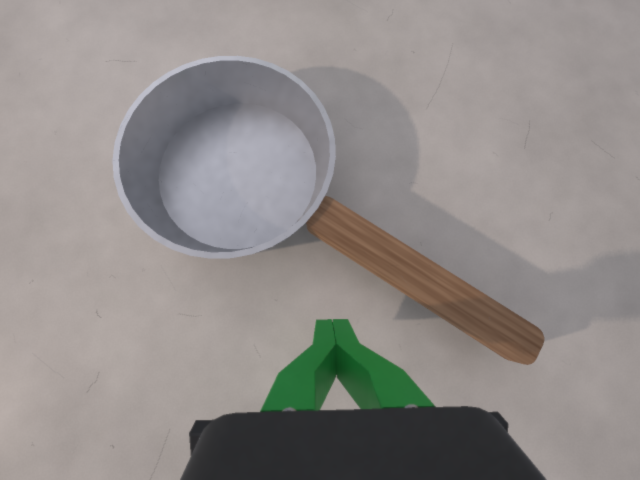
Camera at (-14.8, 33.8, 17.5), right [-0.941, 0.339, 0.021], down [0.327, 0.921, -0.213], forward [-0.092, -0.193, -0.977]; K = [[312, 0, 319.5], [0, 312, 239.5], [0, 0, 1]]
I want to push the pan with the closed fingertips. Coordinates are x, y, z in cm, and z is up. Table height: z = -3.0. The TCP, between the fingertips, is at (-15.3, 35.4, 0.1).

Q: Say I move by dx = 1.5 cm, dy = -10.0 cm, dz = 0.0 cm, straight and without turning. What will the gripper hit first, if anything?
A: The pan
